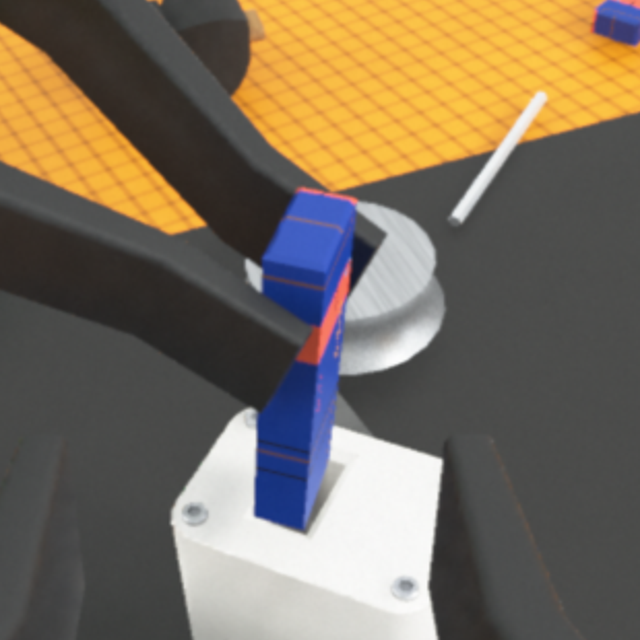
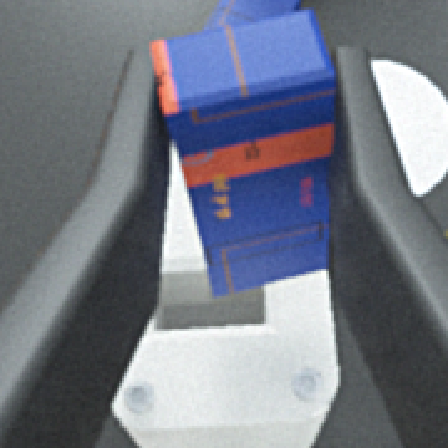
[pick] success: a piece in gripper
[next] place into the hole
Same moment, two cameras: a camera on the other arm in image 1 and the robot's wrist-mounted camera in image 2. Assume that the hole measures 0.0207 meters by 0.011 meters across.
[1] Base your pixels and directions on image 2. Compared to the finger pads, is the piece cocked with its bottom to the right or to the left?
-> right

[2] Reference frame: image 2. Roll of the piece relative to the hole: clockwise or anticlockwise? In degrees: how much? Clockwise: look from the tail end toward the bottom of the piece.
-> anticlockwise, 9°

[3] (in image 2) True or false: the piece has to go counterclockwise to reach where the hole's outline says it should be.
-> False.

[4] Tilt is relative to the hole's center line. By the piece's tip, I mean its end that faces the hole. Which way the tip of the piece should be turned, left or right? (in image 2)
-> It should be turned to the left.

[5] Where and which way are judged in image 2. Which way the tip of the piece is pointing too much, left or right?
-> It points too much to the right.

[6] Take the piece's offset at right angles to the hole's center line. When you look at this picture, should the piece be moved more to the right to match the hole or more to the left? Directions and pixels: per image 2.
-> left

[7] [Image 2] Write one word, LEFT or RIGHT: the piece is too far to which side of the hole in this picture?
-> RIGHT

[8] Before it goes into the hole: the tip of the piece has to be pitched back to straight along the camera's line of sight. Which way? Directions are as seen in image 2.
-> Away from the lens

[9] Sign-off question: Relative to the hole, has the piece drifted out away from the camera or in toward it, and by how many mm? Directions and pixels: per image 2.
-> Out away from the camera, 2.9 mm

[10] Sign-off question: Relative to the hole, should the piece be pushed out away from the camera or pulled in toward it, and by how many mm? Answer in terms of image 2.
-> In toward the camera, 2.9 mm

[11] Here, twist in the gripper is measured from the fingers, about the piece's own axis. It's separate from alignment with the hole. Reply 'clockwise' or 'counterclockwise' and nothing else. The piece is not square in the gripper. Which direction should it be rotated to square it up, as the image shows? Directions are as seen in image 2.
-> clockwise

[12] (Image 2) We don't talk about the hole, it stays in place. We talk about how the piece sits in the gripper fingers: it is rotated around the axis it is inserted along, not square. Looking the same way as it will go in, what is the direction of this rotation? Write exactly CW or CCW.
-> CCW
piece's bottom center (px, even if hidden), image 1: [292, 489]
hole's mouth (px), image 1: [302, 485]
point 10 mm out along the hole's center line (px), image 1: [301, 453]
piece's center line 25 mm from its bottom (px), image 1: [298, 397]
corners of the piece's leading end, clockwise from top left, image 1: [284, 452], [324, 462], [300, 528], [258, 518]
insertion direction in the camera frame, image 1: [0.06, 0.67, 0.74]
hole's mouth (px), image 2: [209, 295]
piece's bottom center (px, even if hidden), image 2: [263, 258]
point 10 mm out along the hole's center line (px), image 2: [207, 279]
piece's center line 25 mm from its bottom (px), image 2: [256, 196]
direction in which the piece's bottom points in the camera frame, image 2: [0.06, 0.57, 0.82]
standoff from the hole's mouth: 10.8 mm
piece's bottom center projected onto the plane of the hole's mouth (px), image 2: [262, 277]
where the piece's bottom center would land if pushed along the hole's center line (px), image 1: [294, 524]

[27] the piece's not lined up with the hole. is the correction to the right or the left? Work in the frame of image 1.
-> to the right

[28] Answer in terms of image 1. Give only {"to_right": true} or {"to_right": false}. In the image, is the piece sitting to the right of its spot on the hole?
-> {"to_right": false}

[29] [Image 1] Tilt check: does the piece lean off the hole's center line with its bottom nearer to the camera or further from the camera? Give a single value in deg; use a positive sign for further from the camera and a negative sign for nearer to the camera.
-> -1

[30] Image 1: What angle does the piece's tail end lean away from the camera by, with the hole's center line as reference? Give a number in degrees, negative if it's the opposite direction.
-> 1
